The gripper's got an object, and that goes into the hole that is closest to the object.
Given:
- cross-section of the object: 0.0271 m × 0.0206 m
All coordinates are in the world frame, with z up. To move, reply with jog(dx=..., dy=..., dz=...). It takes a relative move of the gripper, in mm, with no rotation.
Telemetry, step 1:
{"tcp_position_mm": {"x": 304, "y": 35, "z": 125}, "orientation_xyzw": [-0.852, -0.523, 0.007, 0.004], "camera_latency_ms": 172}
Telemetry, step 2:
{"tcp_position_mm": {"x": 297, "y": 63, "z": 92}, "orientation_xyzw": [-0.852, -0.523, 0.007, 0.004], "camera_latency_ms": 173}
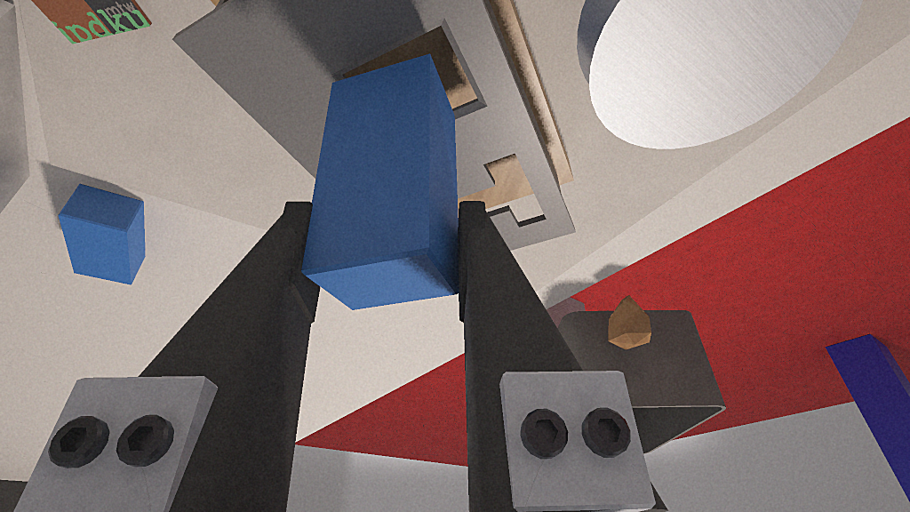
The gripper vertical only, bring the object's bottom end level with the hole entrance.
jog(dx=0, dy=0, dz=-6)
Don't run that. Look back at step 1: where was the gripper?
{"x": 304, "y": 35, "z": 125}
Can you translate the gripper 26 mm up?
jog(dx=0, dy=0, dz=26)
